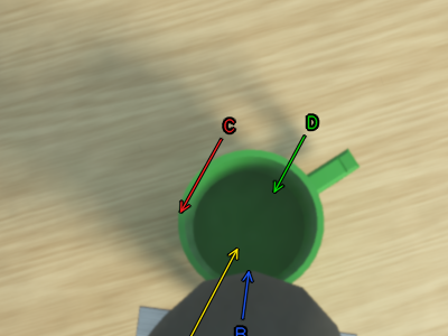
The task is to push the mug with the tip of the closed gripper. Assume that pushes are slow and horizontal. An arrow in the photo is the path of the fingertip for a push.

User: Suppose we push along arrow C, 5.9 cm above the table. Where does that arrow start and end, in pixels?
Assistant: From [221, 139] to [181, 211]

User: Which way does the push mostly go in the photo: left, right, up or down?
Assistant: down

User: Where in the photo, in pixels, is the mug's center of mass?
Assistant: [258, 219]

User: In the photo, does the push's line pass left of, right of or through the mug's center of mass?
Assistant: Left of it

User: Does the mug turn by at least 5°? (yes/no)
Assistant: yes
